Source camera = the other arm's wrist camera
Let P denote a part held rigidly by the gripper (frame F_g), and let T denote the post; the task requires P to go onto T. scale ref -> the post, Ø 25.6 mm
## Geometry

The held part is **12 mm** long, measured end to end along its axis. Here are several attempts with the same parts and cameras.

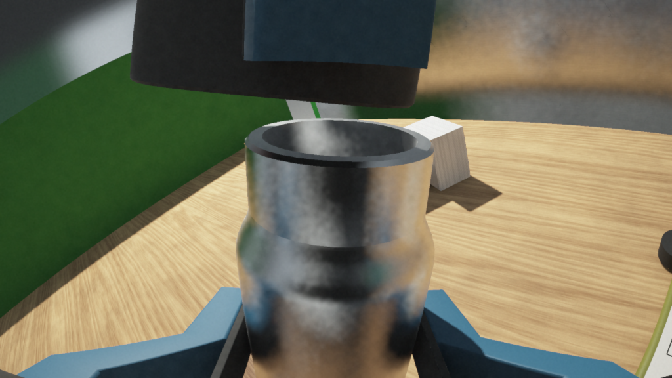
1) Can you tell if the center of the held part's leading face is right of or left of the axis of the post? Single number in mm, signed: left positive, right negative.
8
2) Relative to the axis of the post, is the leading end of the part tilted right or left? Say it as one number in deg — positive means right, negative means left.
-6
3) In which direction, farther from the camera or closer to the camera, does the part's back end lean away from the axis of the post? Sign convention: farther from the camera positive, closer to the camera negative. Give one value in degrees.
1
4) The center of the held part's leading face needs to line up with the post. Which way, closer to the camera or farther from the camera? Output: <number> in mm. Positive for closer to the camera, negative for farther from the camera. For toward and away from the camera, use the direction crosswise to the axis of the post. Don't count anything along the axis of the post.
-6
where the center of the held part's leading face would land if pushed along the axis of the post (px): [273, 144]

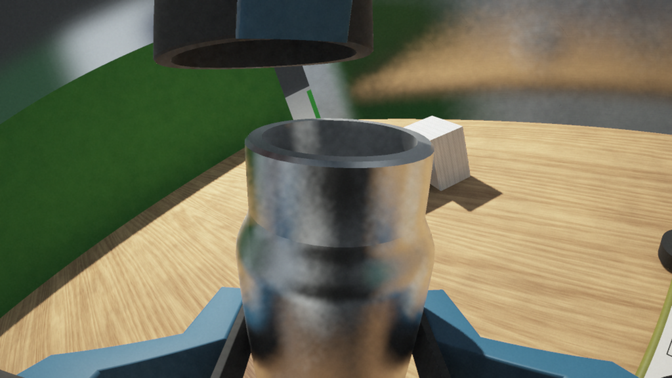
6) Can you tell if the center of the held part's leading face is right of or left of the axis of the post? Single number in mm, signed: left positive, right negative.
11
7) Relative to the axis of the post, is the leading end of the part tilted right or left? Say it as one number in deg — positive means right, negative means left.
2
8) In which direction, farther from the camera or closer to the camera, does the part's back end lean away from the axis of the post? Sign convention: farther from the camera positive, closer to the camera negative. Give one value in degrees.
8
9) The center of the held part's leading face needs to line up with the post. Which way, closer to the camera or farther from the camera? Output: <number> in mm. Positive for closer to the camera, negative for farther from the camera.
6
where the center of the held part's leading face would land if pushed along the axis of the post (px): [263, 125]

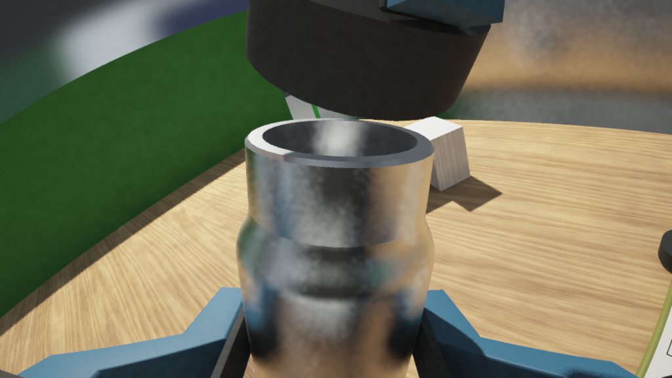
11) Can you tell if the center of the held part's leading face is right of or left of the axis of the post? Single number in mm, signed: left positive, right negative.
-2
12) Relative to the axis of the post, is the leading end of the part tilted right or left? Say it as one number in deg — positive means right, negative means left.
-10
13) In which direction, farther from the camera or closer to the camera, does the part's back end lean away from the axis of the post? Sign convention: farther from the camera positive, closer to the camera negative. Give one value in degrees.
-27
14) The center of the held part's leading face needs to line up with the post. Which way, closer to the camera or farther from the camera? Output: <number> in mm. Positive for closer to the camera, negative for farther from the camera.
6
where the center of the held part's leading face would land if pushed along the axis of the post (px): [352, 126]

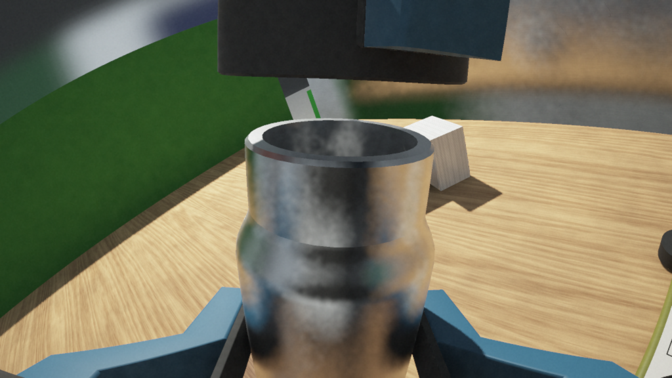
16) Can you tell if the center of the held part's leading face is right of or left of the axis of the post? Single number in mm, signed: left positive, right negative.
0
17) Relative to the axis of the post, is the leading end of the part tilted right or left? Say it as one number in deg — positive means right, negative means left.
0
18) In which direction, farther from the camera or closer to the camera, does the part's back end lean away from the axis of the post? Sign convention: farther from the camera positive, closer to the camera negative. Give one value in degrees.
0
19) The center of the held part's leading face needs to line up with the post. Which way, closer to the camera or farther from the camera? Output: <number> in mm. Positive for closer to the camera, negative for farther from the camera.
0
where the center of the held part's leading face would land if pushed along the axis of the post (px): [340, 134]

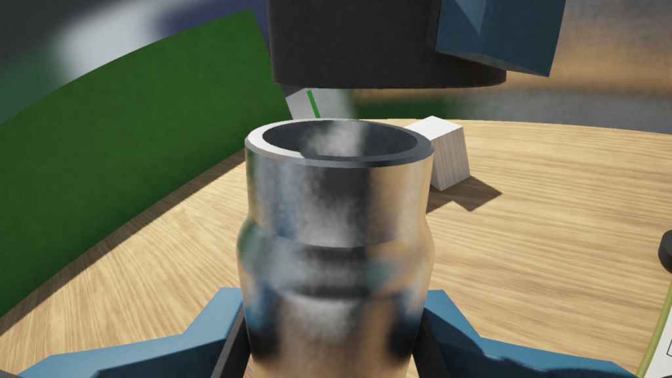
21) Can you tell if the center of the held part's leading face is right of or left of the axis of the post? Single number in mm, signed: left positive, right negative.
-6
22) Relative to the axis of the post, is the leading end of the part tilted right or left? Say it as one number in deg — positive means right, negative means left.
5
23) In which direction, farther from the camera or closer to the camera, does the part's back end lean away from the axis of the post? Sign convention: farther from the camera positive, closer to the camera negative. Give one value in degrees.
-2
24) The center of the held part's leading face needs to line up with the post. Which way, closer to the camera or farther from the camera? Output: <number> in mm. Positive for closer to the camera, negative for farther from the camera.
3
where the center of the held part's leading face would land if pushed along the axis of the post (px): [385, 132]

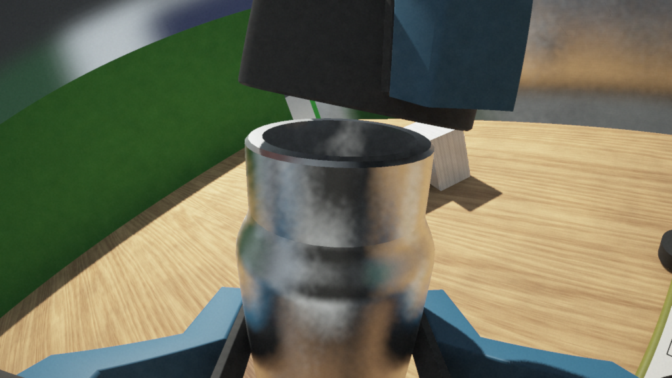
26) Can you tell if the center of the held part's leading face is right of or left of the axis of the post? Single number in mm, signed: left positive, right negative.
-2
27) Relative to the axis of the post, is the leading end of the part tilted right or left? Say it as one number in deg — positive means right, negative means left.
-9
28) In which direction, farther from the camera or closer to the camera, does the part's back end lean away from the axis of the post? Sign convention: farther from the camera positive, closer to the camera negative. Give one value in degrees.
4
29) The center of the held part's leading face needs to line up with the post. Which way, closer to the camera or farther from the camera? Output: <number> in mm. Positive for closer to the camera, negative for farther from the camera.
1
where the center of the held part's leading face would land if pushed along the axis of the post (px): [354, 133]

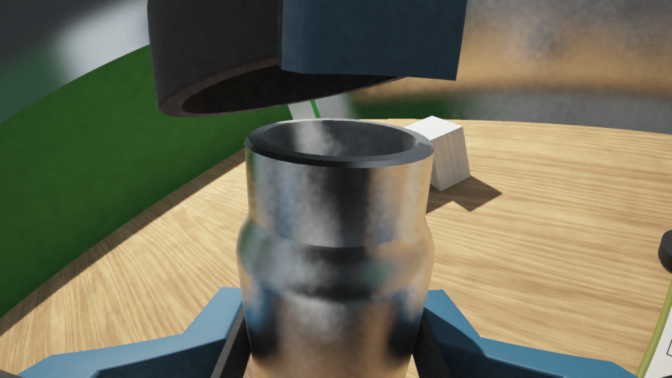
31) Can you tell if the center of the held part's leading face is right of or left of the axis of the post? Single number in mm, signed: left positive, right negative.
5
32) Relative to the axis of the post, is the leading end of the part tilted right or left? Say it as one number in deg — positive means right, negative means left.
12
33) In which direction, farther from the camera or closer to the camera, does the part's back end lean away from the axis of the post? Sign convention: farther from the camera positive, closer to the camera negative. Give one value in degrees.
13
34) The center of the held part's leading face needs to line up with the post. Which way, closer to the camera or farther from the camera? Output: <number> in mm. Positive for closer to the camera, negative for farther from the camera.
-6
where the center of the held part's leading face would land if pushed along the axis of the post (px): [300, 144]

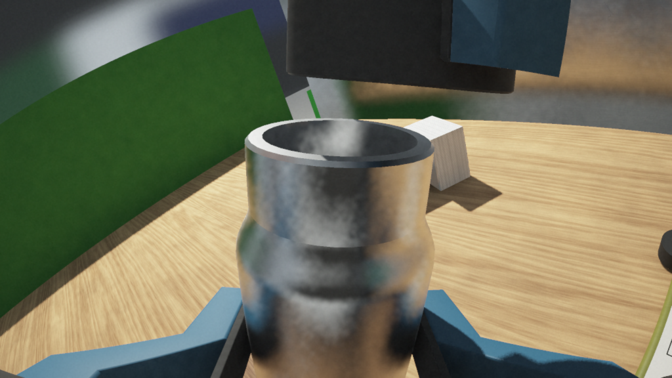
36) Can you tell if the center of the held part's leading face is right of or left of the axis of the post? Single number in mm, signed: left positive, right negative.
-8
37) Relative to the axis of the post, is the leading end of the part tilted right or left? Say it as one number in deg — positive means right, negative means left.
0
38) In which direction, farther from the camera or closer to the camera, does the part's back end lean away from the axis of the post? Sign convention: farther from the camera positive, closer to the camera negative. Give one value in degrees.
0
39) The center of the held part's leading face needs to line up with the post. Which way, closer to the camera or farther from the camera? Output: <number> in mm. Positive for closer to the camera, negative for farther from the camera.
4
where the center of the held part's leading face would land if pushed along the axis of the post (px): [396, 132]
